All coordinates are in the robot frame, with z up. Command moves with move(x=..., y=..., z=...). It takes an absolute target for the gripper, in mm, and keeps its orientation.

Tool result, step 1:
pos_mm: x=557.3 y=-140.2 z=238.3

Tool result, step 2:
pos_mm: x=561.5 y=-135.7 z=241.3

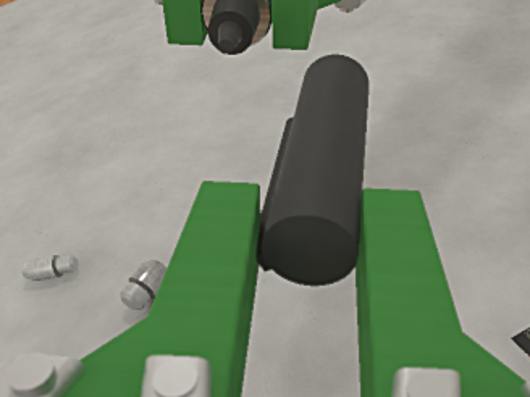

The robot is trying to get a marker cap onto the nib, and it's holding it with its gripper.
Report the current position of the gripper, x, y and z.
x=561.5 y=-135.7 z=241.3
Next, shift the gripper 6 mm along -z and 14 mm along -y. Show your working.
Now at x=561.5 y=-135.7 z=241.3
Move by x=0.0 y=-14.0 z=-6.0
x: 561.5 + 0.0 = 561.5
y: -135.7 - 14.0 = -149.7
z: 241.3 - 6.0 = 235.3
Answer: move(x=561.5, y=-149.7, z=235.3)
